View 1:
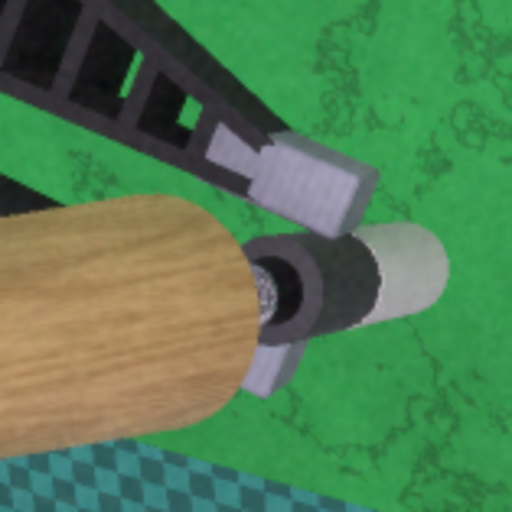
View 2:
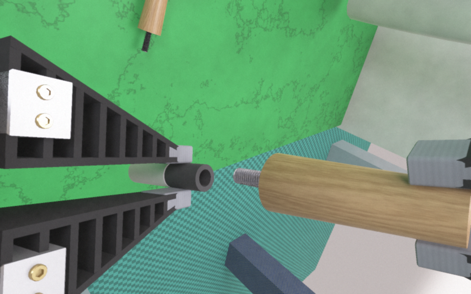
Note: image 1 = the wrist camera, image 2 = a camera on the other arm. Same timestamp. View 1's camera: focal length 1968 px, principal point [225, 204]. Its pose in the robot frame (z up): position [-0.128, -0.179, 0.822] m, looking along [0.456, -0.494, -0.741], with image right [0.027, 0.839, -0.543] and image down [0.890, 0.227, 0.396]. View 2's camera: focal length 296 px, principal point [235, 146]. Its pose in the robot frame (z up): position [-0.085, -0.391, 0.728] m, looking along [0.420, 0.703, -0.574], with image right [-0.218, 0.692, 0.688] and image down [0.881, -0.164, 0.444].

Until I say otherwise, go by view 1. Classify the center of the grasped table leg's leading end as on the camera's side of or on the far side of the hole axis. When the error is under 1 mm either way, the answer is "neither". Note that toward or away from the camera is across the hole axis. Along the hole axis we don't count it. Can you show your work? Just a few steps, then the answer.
View 1: tip at [249, 295], hole at [270, 290]
View 2: tip at [237, 175], hole at [205, 177]
Let g be the gap along the axis, d the offset away from view 1's camera, and s the offset downward in view 1
s ≈ 0.1 mm
In view 1 it looks 2.6 mm out along the axis: 0.37 g + 0.93 d = 2.6
In view 2 it looks 15.8 mm out along the axis: 0.75 g - 0.5 d + 0.44 s = 15.8
Solving: g = 18.1 mm, d = -4.4 mm
Answer: Camera's side
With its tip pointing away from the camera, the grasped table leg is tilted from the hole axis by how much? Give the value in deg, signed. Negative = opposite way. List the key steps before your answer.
If it were straight, the grasped table leg would be seen about 22° from end-on
It's seen about 28° from end-on
Its rear end leans 28 - 22 = 6° away from the camera, so its tip points towards the camera
Answer: -6
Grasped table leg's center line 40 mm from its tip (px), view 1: [65, 327]
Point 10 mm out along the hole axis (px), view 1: [241, 295]
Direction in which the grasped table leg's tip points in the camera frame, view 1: [0.47, -0.04, 0.88]
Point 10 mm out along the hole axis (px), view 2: [220, 179]
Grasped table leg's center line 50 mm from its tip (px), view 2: [336, 192]
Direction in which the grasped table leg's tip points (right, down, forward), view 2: [-0.75, -0.07, 0.66]
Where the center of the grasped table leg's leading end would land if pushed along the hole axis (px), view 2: [210, 173]
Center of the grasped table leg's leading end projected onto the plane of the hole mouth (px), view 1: [302, 286]
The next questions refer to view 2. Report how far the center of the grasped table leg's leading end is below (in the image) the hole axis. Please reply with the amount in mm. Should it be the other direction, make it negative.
-2.8
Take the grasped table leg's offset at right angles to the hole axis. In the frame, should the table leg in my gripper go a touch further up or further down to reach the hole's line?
down
